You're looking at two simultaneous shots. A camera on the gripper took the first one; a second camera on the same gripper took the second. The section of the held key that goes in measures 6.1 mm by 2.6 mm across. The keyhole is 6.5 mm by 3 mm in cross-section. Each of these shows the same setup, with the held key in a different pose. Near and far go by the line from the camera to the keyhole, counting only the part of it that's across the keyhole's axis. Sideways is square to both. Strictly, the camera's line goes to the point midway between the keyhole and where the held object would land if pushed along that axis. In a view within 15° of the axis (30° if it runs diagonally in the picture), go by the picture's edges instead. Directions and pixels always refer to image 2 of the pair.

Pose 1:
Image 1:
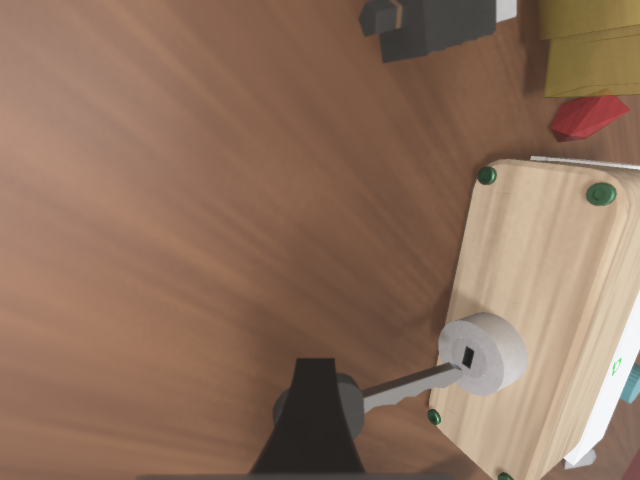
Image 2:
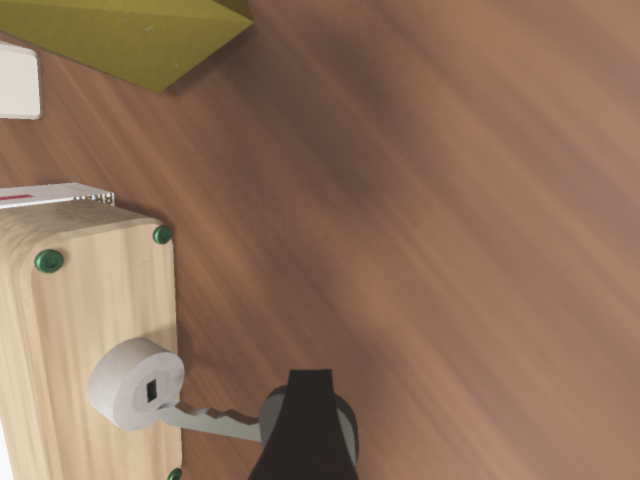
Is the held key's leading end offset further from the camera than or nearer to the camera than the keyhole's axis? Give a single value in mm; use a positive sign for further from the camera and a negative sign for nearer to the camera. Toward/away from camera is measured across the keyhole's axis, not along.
-2

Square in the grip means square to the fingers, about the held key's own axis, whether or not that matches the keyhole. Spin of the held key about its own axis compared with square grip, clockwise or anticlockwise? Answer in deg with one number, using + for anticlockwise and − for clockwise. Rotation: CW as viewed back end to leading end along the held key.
-3
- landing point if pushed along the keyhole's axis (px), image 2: (141, 397)
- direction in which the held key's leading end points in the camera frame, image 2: [-0.95, 0.01, 0.31]

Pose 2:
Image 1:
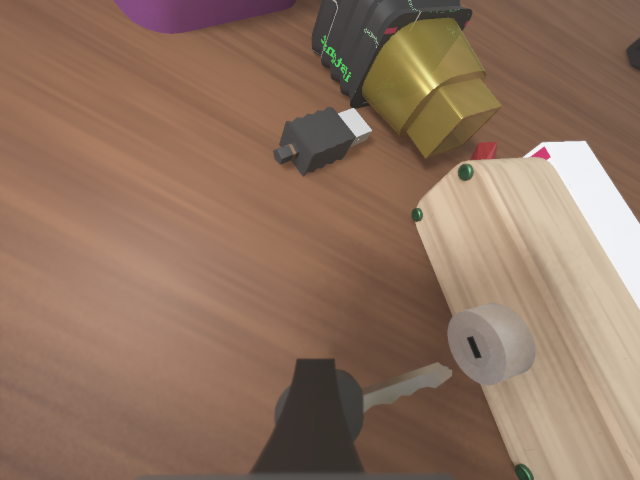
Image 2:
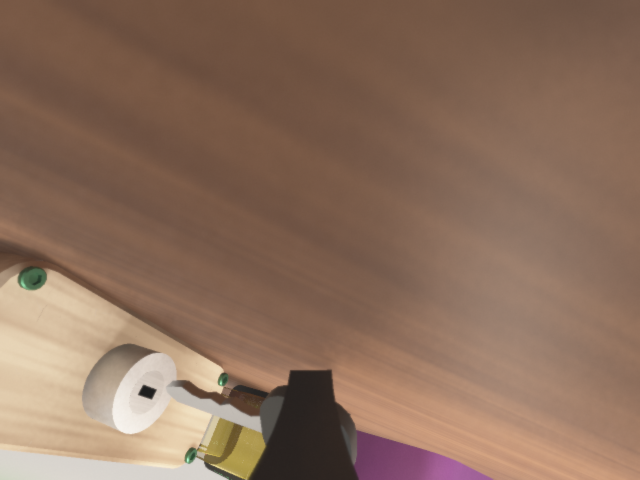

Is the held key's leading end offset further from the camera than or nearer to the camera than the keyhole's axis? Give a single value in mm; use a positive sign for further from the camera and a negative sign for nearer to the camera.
-4

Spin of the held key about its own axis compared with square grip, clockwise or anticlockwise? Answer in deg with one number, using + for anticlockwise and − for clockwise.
+4
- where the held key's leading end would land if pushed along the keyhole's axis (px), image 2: (144, 377)
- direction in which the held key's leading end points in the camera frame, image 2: [-0.91, -0.11, 0.39]

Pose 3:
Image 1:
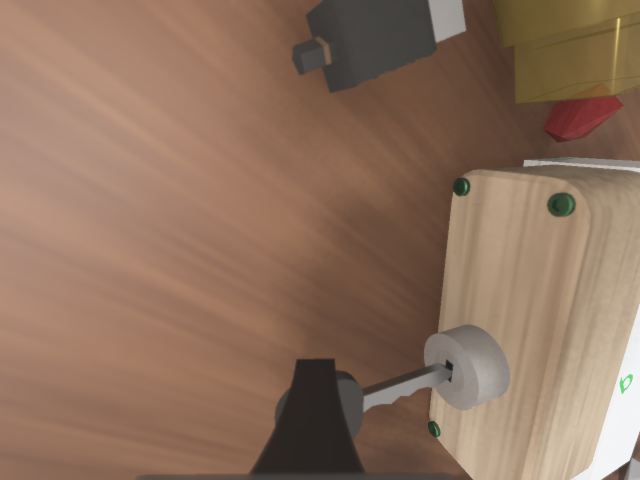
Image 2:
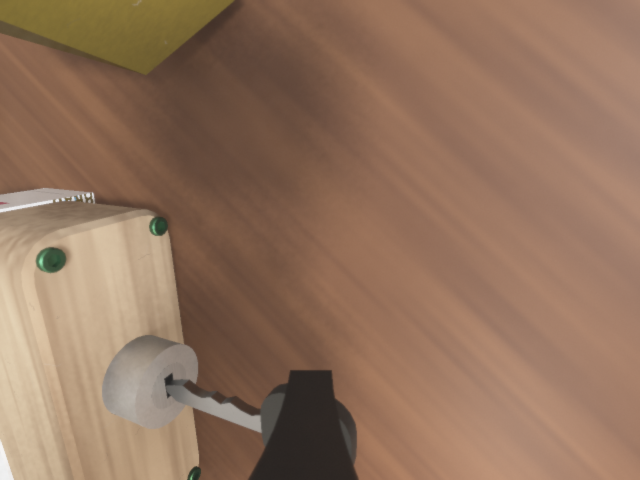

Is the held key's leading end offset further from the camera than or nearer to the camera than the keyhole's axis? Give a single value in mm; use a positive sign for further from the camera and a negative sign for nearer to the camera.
0

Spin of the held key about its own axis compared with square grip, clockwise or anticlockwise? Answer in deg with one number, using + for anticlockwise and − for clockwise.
0
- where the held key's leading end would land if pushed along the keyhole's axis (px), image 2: (169, 385)
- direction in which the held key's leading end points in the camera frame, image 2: [-0.91, -0.12, 0.39]

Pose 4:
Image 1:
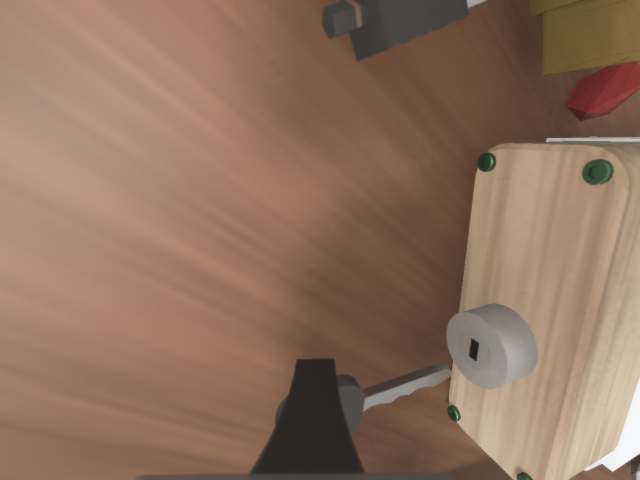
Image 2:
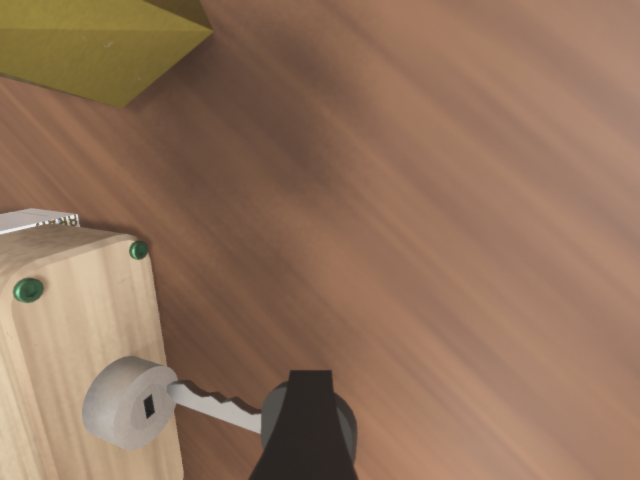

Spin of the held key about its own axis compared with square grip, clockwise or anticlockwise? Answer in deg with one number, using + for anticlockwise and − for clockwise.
-9
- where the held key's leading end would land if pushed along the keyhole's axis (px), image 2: (152, 380)
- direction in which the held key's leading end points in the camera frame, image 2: [-0.91, -0.11, 0.39]
